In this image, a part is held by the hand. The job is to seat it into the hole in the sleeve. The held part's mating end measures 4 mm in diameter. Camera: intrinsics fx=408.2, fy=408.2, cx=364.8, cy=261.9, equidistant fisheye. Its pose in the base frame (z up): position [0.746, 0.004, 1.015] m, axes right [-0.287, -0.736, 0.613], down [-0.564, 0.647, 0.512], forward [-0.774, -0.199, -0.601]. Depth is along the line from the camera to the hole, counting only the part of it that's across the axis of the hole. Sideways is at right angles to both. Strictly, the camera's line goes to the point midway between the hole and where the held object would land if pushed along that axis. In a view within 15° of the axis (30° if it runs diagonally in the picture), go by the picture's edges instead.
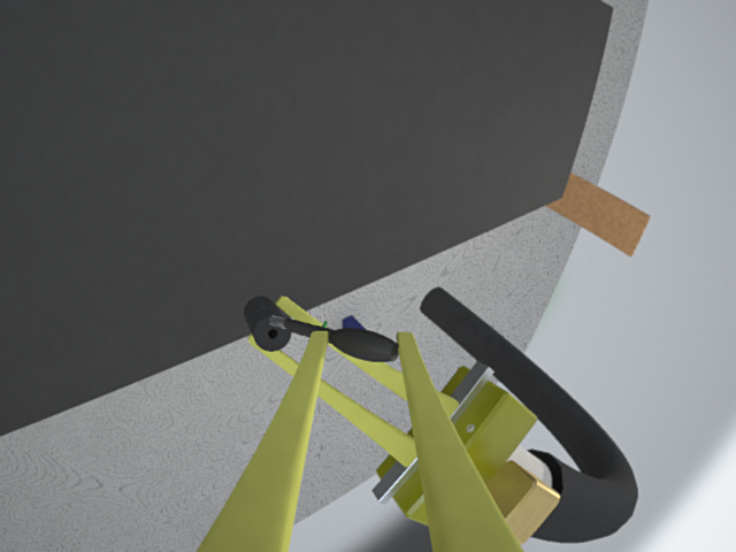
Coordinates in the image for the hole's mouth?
(272, 334)

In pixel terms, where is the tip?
(272, 320)

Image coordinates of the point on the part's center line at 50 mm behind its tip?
(377, 348)

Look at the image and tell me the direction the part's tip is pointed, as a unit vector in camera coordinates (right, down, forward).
[-0.83, -0.10, 0.55]

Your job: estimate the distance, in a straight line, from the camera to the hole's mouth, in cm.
16.9 cm

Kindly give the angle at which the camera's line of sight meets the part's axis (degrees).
45 degrees

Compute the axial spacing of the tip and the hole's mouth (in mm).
1.1 mm

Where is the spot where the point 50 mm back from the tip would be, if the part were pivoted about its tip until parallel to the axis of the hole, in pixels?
(307, 374)

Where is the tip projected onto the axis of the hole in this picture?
(273, 335)

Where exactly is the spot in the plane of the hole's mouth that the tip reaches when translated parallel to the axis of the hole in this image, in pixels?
(271, 319)

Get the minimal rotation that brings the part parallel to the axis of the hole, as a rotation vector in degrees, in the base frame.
[-23, 18, 12]

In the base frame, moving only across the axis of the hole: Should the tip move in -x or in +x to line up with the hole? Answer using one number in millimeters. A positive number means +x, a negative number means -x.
-4.6

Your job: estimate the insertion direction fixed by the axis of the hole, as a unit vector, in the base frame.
[-0.47, 0.00, -0.88]

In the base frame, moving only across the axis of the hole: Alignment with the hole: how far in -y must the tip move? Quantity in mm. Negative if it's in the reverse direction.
-3.7

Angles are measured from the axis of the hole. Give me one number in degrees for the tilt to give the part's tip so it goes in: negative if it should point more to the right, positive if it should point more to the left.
-29°

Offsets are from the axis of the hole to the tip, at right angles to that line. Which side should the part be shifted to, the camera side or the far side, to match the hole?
The far side, 5.8 mm.

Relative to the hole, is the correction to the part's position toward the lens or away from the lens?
Away from the lens

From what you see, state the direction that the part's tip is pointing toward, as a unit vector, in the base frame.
[-0.14, 0.43, -0.89]
